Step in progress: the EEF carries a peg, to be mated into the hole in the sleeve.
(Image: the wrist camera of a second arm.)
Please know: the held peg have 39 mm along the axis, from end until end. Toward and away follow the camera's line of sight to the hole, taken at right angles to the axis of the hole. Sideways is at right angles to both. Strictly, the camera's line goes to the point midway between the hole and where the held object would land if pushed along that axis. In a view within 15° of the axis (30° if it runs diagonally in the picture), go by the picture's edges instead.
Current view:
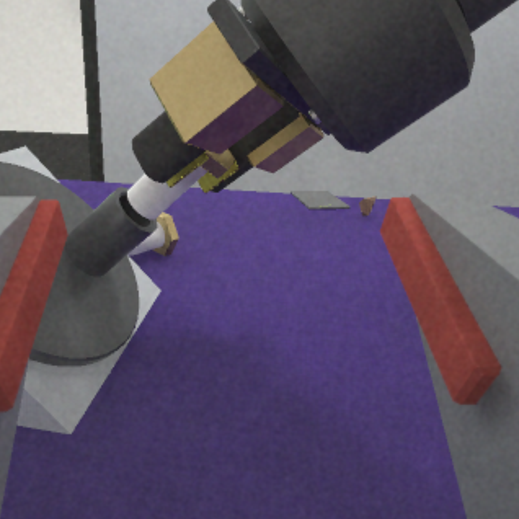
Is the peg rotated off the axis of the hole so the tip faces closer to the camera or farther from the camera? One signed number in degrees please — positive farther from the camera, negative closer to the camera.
+3
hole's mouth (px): (136, 209)
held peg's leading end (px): (142, 203)
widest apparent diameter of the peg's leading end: 39 px
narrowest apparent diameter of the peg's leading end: 19 px
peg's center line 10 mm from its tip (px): (158, 188)
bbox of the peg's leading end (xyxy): [127, 188, 157, 219]
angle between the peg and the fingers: 5 degrees
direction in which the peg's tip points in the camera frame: [-0.70, 0.60, 0.38]
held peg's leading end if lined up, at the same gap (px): (142, 203)
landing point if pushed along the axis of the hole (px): (136, 209)
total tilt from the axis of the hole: 3 degrees
